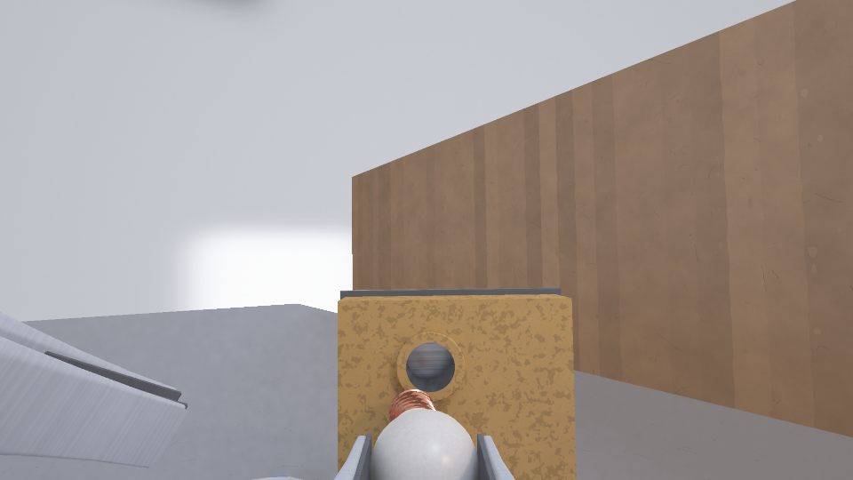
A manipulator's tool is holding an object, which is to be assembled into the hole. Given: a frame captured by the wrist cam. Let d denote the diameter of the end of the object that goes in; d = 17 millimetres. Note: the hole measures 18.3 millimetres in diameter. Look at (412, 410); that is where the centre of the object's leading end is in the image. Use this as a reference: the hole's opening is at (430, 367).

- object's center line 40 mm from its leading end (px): (426, 476)
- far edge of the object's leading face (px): (413, 431)
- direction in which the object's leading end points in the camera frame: [-0.12, -0.04, 0.99]
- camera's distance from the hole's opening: 16.4 cm
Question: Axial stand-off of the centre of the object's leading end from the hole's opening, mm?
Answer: Hard to tell from nearly end-on: roughly 0 to 9 mm. A look from the side would help.
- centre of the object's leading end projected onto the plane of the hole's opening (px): (412, 405)
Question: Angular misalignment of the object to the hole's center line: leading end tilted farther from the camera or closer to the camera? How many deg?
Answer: closer, 5°
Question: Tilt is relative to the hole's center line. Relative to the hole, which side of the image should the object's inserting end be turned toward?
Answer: Right
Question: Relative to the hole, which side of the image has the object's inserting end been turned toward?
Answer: Left
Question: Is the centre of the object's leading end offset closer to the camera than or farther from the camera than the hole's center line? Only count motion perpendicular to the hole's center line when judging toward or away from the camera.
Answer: farther
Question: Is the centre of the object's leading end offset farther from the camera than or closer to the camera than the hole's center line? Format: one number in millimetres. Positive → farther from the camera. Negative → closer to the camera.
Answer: 13.5
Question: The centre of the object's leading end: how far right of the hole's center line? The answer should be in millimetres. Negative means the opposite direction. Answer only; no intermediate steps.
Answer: -7.7
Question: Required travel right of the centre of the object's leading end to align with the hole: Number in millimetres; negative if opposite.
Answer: 7.7
